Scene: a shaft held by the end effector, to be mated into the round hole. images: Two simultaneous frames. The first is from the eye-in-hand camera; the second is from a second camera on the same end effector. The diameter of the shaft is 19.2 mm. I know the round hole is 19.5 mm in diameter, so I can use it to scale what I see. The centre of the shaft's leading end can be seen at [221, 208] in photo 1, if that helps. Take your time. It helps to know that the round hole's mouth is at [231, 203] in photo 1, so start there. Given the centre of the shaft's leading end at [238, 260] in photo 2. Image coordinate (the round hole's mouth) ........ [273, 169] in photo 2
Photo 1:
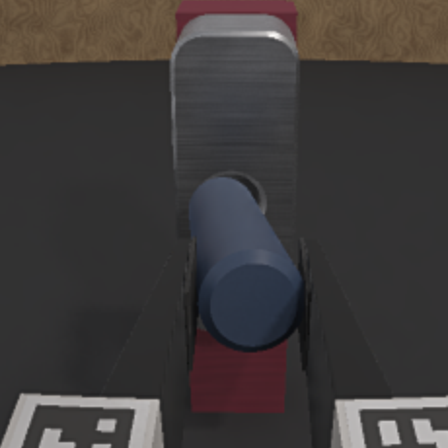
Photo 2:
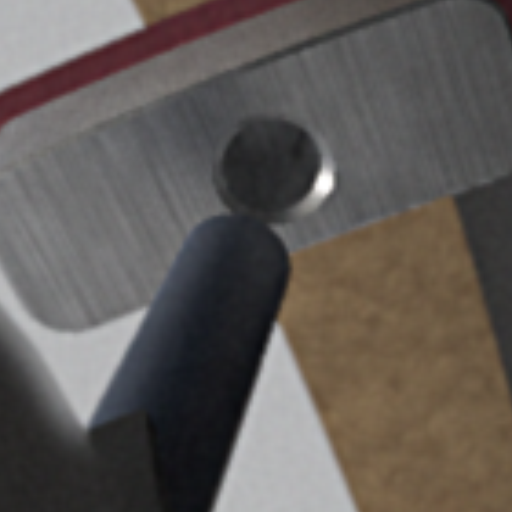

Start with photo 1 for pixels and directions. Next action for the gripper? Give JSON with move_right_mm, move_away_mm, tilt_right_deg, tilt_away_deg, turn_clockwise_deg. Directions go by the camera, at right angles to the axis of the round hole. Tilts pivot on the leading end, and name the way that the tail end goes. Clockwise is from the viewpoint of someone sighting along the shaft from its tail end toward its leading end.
{"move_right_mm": 2.9, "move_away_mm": 10.5, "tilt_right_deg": -5, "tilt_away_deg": 15, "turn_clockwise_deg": 0}
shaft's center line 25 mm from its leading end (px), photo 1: [227, 227]
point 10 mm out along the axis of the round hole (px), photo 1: [230, 216]
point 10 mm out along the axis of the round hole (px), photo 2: [279, 190]
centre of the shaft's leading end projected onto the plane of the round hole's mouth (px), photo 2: [225, 199]
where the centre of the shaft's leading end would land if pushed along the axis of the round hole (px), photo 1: [224, 173]
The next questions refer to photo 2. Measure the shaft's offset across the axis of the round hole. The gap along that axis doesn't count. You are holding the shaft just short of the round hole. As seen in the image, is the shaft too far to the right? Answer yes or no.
No
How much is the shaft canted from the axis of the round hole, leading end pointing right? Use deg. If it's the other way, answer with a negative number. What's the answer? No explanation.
15
